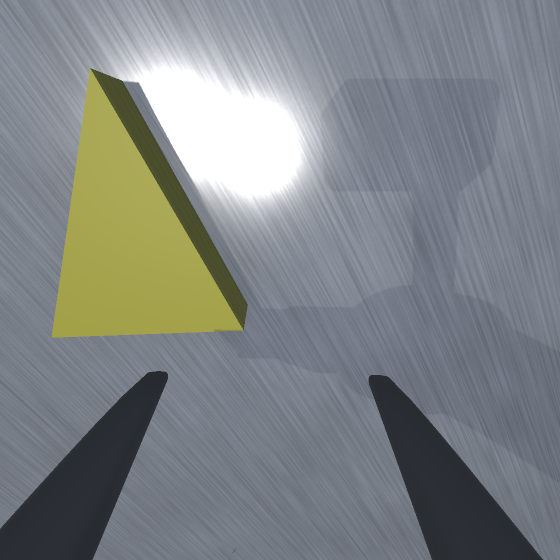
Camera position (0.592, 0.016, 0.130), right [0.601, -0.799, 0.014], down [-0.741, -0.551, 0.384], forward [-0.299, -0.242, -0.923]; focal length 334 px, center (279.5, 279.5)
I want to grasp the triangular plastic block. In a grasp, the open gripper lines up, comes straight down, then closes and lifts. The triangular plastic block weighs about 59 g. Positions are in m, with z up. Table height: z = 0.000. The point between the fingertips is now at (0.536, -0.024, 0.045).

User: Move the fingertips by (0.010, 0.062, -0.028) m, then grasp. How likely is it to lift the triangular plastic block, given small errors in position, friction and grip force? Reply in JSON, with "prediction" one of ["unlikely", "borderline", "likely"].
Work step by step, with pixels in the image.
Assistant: Open fingertips: (45, 212) and (233, 217)
Their height above the table: 0.017 m
Way in: clear.
The fingers overlap it by 0.005 m from their tips.
Width at the pads: 0.035 m
Once gripped, the pads press on it about 25° from head-on.
Weight: about 59 g
Center of mass: (143, 252), 0.015 m horizontally from the middle of where it's gripped
The pads can hold that.
Answer: {"prediction": "likely"}

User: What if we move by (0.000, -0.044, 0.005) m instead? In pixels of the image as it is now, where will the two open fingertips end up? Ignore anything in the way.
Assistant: (279, 450) and (468, 452)

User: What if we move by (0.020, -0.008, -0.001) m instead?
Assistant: (226, 341) and (431, 345)

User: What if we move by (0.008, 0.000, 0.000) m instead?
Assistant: (180, 359) and (385, 363)
